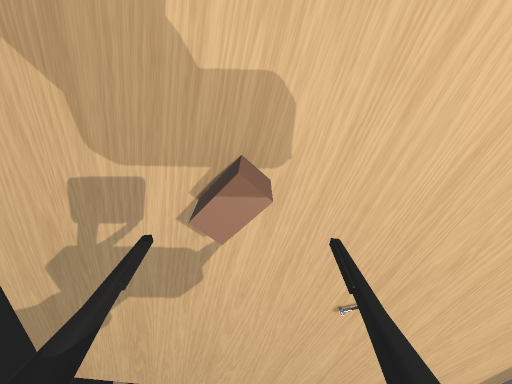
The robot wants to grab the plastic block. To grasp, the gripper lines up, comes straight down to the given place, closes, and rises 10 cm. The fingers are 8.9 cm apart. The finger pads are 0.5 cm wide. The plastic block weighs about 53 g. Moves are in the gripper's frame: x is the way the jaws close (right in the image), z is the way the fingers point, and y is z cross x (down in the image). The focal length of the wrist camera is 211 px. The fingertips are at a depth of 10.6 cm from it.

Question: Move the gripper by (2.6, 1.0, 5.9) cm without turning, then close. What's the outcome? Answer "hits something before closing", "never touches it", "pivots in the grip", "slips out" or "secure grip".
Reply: hits something before closing

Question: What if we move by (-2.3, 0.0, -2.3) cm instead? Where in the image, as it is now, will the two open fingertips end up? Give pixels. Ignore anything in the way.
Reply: (72, 275) and (290, 279)

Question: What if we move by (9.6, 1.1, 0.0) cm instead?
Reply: (338, 256) and (504, 259)

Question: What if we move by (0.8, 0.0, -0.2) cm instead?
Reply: (166, 240) and (345, 243)
